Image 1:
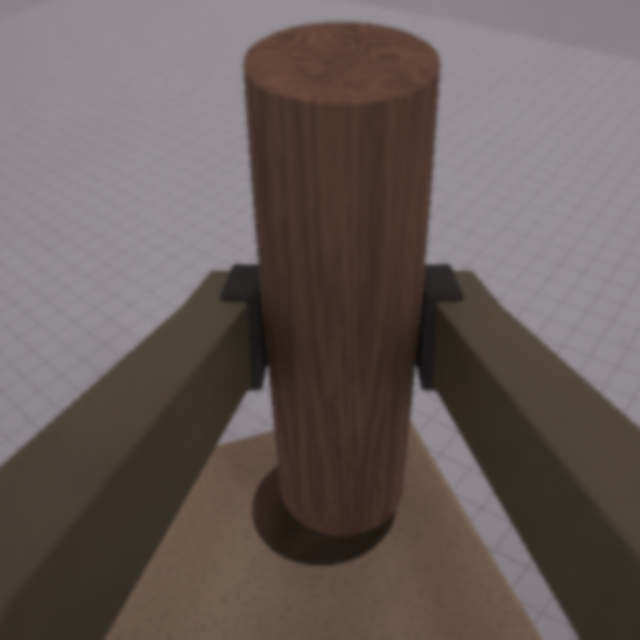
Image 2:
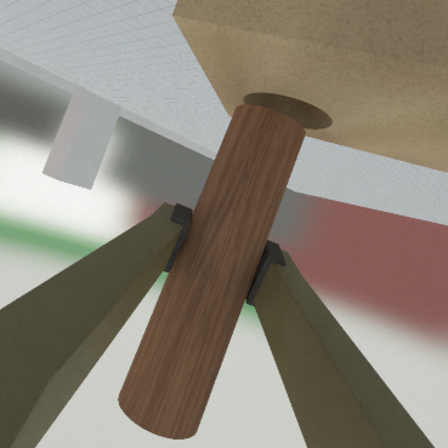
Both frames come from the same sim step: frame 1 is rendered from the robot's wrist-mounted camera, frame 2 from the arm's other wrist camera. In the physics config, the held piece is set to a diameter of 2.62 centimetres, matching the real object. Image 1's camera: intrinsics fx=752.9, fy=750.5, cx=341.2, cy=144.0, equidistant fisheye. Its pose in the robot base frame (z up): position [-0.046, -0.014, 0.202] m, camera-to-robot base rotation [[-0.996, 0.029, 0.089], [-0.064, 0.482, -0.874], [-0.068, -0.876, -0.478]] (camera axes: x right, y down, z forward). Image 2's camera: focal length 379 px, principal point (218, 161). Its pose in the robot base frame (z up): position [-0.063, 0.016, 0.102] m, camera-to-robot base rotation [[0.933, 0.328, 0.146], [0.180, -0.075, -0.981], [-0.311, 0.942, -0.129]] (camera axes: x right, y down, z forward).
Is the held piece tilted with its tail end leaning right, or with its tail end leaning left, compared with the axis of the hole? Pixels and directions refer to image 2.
left
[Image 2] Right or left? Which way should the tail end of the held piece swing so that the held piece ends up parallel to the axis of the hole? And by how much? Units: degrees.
right, 3°
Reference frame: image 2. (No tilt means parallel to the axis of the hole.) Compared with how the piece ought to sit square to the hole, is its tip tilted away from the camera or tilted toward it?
Away from the camera
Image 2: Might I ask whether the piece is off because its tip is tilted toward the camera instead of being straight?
No
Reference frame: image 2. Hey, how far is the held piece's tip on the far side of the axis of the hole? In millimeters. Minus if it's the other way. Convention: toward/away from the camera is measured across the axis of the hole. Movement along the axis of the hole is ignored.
1
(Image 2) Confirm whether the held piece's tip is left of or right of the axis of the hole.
left
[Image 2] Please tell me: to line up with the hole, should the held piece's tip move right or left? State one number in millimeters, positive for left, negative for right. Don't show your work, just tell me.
-5
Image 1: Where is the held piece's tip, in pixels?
(341, 484)
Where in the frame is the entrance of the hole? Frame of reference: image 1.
(323, 504)
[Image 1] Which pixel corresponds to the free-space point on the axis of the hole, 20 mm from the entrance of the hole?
(315, 450)
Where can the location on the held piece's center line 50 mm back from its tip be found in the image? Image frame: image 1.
(341, 323)
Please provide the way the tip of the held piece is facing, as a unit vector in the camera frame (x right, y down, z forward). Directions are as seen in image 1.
[0.00, 0.86, 0.52]
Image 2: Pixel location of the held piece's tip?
(269, 122)
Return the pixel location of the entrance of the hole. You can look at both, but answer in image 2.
(286, 112)
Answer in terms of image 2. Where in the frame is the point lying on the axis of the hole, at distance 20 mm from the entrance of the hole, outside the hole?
(269, 166)
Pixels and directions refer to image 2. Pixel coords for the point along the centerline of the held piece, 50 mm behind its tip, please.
(217, 258)
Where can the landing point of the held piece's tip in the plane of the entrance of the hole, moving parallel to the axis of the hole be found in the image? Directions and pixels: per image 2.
(274, 109)
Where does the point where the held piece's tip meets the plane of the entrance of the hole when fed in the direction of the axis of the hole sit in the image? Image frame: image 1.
(343, 496)
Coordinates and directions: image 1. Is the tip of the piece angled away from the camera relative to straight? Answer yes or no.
yes
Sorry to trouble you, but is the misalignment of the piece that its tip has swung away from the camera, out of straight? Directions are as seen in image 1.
Yes
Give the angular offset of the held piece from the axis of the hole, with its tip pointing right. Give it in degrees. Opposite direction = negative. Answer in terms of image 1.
-4
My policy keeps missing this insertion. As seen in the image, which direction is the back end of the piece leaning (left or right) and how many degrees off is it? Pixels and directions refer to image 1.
Right, 4 degrees
